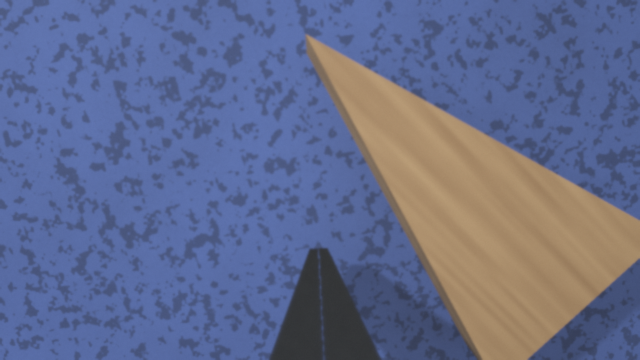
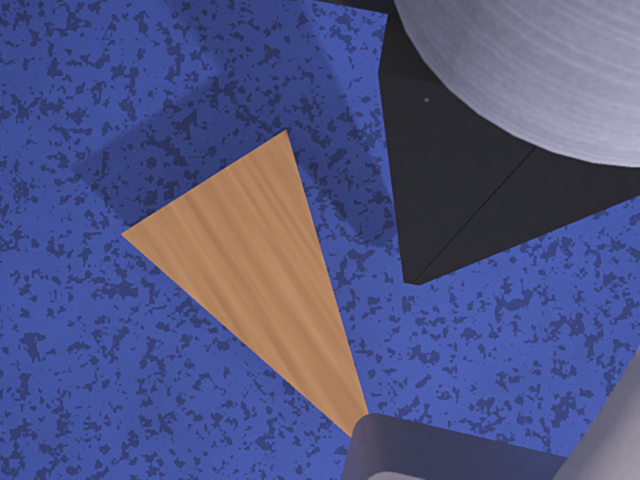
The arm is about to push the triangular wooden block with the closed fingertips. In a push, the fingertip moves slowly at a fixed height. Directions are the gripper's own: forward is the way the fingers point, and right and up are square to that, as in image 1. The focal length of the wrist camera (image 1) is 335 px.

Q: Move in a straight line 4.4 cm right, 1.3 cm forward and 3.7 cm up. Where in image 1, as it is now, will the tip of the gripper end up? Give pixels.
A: (460, 129)

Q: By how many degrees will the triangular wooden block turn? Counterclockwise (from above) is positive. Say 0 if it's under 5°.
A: -37
